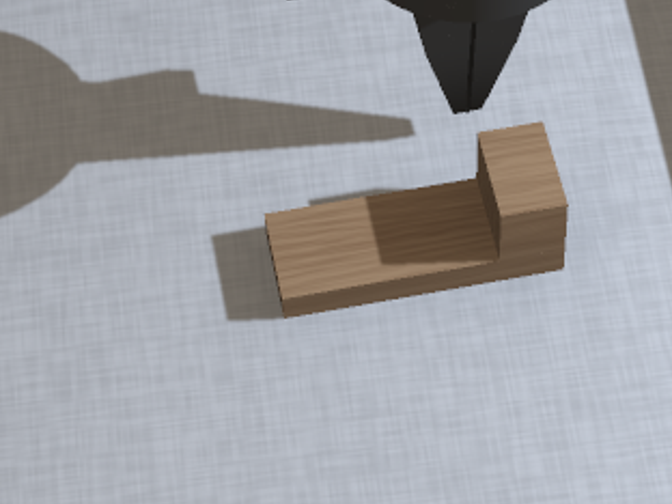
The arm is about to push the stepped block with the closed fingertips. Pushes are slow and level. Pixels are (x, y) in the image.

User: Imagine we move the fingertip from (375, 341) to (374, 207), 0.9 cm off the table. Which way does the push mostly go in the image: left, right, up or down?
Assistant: up

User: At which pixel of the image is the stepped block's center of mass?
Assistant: (449, 225)

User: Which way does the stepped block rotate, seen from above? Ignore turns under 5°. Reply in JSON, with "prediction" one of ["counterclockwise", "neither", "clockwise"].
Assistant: {"prediction": "clockwise"}
